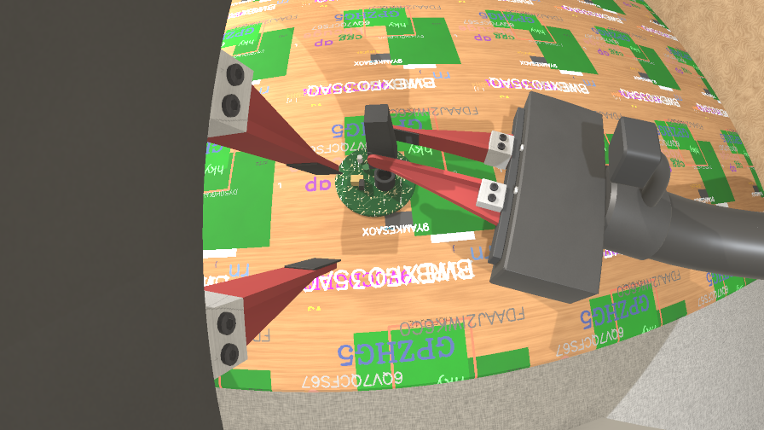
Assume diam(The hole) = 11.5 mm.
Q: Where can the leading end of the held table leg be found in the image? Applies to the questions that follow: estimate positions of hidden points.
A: (384, 166)
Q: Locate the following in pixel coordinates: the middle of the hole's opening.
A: (384, 173)
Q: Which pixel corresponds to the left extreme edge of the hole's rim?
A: (377, 173)
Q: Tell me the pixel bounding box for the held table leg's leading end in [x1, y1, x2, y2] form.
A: [378, 161, 390, 171]
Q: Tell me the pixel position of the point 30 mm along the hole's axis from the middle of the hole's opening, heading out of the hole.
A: (384, 153)
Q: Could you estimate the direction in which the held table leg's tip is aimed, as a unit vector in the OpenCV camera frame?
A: [0.09, 0.39, 0.92]
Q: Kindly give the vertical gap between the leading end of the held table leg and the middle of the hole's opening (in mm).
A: 11.3 mm
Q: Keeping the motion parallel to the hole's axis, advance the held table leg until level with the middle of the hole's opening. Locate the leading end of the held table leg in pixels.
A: (384, 173)
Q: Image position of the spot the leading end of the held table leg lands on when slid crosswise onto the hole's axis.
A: (384, 166)
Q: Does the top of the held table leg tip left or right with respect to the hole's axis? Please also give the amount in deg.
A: Left, 5°
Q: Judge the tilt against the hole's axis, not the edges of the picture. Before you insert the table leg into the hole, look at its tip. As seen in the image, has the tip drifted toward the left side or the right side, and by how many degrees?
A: The right side, 5 degrees
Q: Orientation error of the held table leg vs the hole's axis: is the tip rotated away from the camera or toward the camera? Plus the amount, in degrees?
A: 0°
